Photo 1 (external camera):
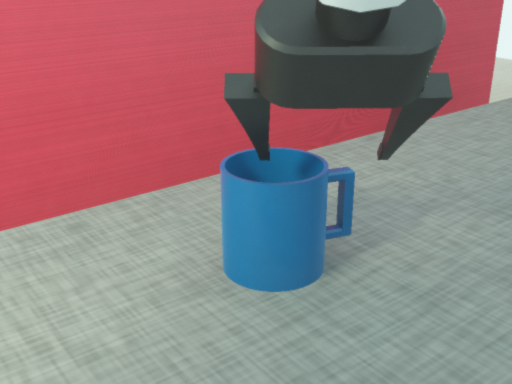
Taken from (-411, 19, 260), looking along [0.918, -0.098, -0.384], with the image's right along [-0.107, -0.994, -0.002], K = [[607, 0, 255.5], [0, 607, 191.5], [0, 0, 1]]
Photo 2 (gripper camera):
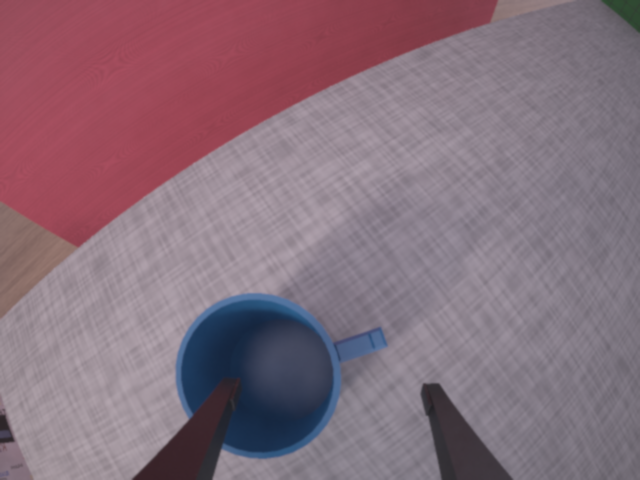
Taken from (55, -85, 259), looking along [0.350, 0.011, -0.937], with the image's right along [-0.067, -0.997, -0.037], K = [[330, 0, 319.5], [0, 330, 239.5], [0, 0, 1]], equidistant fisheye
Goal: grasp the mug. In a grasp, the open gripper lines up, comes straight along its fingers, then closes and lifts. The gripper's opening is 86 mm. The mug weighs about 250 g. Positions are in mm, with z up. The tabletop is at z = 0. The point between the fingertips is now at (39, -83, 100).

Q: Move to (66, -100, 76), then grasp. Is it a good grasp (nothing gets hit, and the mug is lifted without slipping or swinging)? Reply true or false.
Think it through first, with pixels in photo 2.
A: Open fingertips: (279, 332) and (433, 333)
Their height above the table: 76 mm
Way in: clear.
The fingers overlap it by 23 mm from their tips.
Width at the pads: 38 mm
Once gripped, the pads press on it about 15° from head-on.
Weight: about 250 g
Center of mass: (280, 370)
The pads can hold that.
Answer: true

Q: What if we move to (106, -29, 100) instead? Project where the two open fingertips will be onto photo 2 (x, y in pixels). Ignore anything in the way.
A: (149, 259) and (298, 264)

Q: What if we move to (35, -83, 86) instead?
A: (249, 389) and (414, 393)

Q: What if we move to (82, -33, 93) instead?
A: (157, 303) and (309, 313)

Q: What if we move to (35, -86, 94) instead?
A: (249, 391) and (423, 394)

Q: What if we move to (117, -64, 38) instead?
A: (235, 267) and (356, 271)

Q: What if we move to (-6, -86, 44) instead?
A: (272, 444) and (406, 446)

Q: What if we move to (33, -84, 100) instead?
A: (243, 396) and (423, 401)

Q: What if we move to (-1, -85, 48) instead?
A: (269, 437) and (405, 440)
